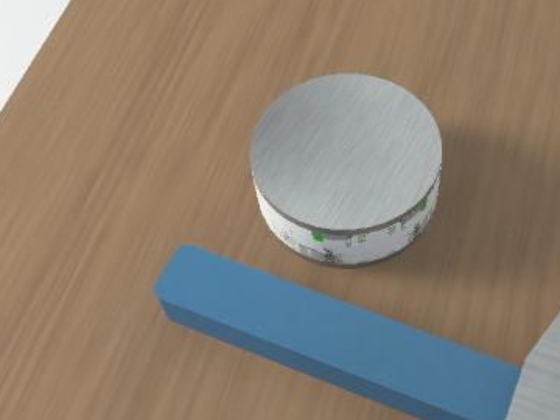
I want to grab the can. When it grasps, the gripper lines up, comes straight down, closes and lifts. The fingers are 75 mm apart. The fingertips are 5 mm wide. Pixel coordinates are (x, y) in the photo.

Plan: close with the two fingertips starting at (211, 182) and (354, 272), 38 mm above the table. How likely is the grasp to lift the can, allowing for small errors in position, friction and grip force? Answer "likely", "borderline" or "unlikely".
unlikely
